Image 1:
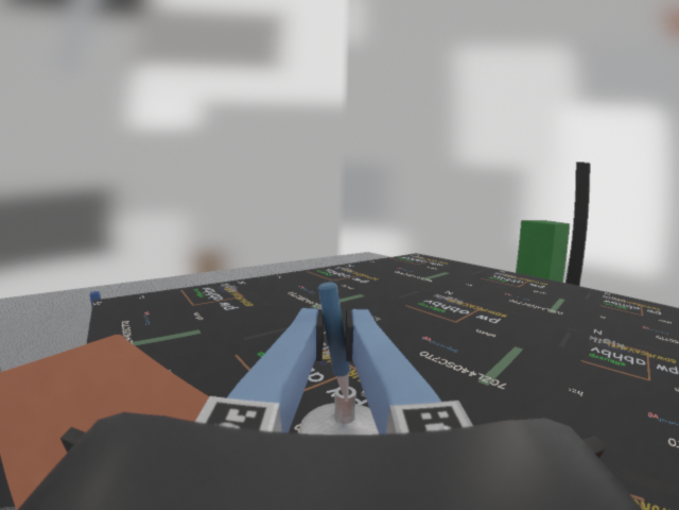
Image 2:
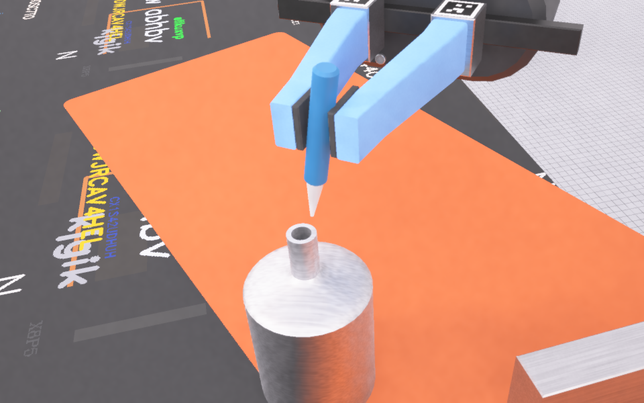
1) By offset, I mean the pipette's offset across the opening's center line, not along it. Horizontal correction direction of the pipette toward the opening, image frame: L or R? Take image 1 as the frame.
L

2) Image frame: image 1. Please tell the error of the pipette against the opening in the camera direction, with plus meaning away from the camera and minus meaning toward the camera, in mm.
-9.2 mm

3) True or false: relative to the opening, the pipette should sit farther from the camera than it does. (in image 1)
True

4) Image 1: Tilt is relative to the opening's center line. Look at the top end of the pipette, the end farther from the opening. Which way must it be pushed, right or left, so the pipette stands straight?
Right

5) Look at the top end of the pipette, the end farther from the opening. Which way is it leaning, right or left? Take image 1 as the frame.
Left
